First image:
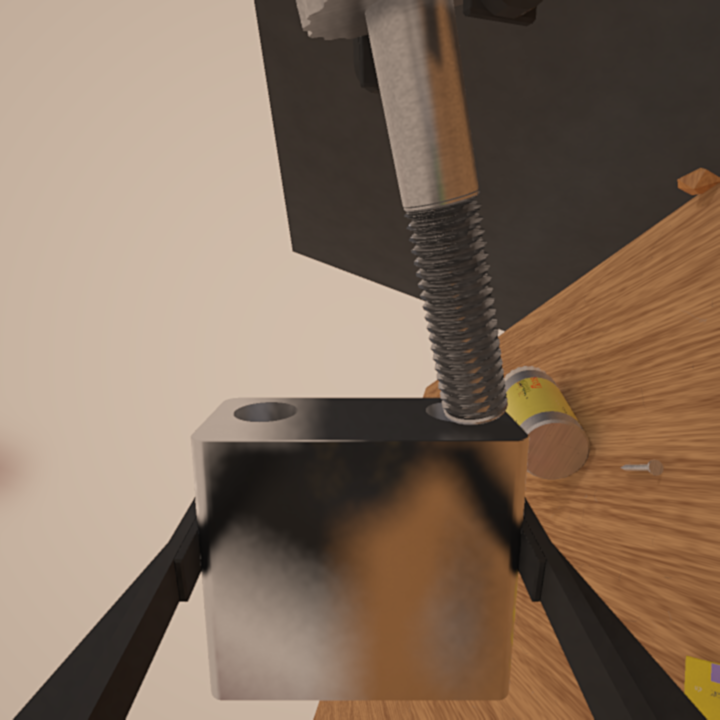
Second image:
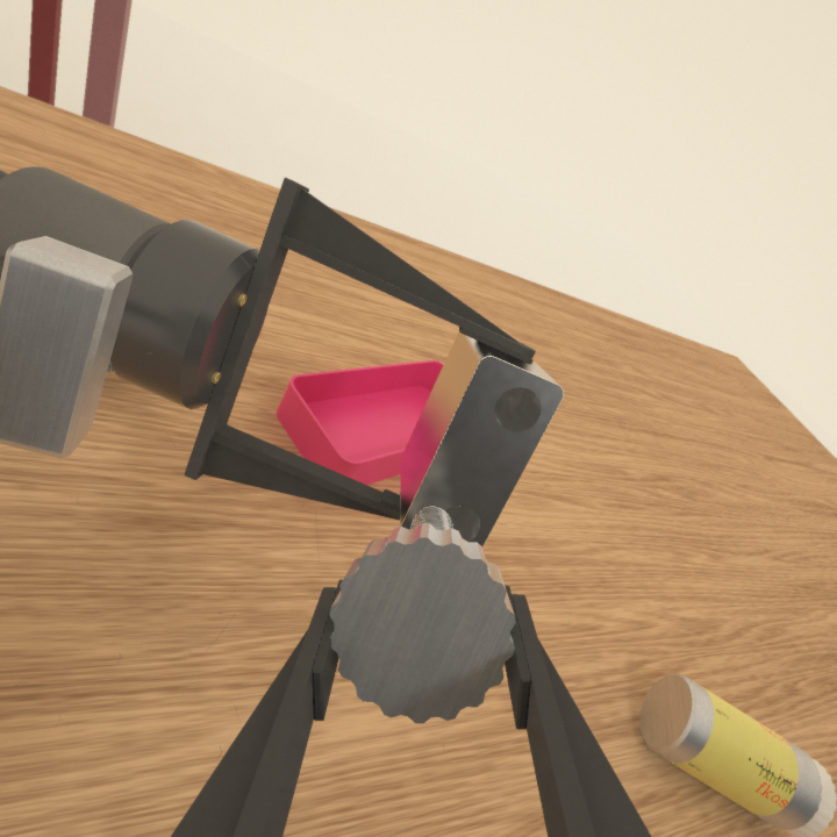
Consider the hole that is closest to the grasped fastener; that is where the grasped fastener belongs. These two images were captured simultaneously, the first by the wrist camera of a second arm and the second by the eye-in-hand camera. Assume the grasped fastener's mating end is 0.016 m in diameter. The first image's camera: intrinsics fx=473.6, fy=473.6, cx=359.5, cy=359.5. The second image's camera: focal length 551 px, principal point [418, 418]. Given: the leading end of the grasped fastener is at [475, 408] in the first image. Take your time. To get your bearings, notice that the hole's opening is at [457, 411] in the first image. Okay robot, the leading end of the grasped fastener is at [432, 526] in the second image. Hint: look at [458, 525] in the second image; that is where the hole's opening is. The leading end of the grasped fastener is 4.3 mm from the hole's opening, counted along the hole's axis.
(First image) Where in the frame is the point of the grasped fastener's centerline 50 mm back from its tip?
[440, 200]
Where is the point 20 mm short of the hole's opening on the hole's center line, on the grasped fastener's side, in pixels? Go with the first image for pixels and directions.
[461, 338]
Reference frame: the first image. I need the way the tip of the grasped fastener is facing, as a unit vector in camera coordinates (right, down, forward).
[0.24, 0.89, 0.38]
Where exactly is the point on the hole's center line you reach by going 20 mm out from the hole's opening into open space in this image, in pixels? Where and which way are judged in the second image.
[463, 553]
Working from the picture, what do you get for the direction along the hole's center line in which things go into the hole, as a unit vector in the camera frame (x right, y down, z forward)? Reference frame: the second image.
[-0.03, -0.31, 0.95]
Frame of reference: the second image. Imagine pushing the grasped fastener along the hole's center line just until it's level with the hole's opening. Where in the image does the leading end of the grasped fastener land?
[431, 520]
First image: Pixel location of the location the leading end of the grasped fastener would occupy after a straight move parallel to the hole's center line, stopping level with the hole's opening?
[474, 425]
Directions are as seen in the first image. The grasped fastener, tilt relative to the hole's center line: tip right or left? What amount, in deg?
Right, 11 degrees
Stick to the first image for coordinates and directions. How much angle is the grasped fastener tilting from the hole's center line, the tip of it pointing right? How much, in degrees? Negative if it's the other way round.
11
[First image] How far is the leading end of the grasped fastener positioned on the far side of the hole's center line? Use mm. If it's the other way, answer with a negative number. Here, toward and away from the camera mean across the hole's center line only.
-9.8
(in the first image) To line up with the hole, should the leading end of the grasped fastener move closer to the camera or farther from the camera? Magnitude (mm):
Farther, 9.8 mm
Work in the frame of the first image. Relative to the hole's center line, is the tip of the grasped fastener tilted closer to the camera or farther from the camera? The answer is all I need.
Farther
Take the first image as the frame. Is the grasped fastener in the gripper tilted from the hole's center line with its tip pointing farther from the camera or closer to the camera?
Farther
